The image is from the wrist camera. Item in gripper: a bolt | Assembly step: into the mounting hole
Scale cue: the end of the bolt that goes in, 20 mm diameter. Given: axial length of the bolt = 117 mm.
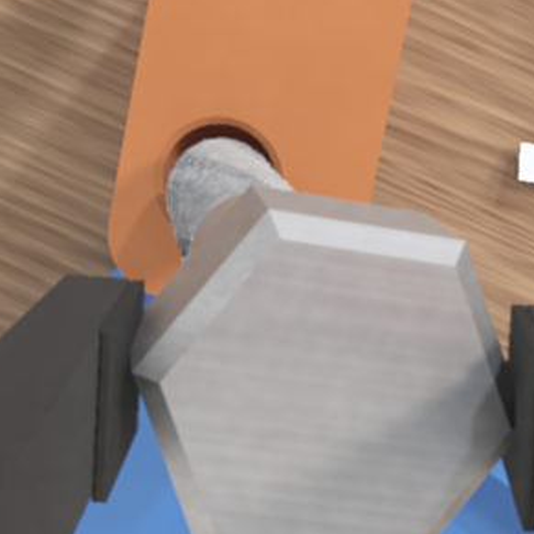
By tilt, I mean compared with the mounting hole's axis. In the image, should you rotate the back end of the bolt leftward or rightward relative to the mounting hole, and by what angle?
Leftward, 11°
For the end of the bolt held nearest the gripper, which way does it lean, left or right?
right
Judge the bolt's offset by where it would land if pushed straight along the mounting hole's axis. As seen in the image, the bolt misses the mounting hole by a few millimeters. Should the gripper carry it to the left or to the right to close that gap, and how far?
To the left, 1.3 mm
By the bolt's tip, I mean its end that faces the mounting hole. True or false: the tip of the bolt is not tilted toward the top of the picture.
True
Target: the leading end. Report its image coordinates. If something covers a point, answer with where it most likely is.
(219, 190)
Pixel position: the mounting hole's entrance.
(218, 181)
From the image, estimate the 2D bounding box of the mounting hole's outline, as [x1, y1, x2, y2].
[161, 125, 274, 236]
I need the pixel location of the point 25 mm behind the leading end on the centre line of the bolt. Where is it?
(233, 215)
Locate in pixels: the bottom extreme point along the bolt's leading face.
(220, 240)
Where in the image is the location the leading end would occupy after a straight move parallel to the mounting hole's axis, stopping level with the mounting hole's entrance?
(224, 180)
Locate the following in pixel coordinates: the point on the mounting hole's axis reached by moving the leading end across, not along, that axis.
(212, 191)
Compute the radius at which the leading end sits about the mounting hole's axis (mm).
1.3
